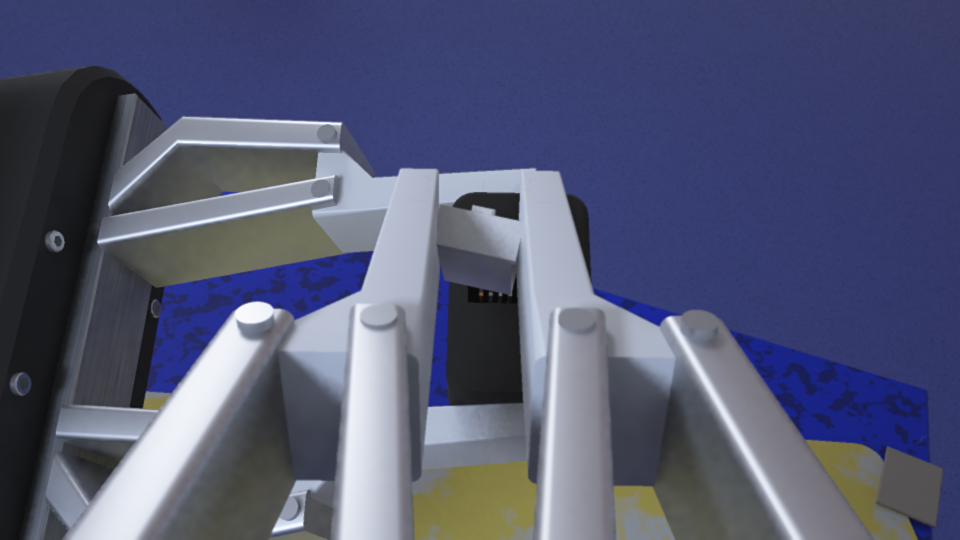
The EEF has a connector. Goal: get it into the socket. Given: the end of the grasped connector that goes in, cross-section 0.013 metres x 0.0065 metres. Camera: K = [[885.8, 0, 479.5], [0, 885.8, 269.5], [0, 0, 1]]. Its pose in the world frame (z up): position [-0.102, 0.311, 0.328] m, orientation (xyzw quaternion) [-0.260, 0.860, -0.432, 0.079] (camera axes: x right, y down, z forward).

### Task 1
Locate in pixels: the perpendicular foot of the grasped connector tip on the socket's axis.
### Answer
[502, 261]

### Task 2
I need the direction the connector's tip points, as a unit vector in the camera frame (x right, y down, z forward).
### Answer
[0.03, 0.29, 0.96]

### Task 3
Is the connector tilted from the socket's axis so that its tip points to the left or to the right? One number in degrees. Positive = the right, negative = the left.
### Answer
2

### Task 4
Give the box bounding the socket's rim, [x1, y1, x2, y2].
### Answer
[466, 270, 534, 303]

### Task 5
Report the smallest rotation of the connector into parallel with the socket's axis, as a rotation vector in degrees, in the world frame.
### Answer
[8, 2, 0]

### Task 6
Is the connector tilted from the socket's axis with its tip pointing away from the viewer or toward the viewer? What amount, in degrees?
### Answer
away, 8°

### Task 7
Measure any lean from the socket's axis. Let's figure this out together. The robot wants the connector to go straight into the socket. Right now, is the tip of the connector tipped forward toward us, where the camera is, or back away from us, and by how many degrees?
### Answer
Back away from us, 8 degrees.

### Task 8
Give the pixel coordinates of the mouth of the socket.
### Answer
[500, 286]

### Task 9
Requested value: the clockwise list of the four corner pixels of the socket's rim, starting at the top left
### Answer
[467, 270], [534, 271], [534, 303], [466, 302]

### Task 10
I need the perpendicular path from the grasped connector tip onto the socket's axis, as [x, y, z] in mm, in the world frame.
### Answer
[-2.3, -3.8, 1.4]

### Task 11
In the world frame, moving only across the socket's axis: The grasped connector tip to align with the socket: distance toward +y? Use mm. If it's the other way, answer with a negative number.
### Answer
-3.8

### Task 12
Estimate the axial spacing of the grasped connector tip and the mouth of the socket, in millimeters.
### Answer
12.3 mm

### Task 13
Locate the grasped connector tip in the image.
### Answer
[481, 272]

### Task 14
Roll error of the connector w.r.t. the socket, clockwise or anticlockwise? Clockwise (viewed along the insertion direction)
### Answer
clockwise

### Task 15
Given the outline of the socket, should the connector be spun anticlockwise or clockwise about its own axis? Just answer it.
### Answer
anticlockwise

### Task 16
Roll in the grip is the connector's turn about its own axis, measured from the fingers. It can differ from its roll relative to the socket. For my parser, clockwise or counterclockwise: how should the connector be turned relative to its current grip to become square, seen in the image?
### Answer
counterclockwise

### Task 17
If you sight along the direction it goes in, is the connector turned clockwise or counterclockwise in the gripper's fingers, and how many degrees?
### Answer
Clockwise, 12 degrees

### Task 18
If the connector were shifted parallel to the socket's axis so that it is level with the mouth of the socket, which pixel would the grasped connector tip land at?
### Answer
[480, 296]

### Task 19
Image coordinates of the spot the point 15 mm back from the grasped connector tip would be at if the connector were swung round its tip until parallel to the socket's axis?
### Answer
[482, 236]

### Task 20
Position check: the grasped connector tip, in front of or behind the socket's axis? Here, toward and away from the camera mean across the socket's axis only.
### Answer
in front

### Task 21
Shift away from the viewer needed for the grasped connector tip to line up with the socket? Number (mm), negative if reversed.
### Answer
2.5

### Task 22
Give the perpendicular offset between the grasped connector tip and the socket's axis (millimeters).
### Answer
4.6 mm
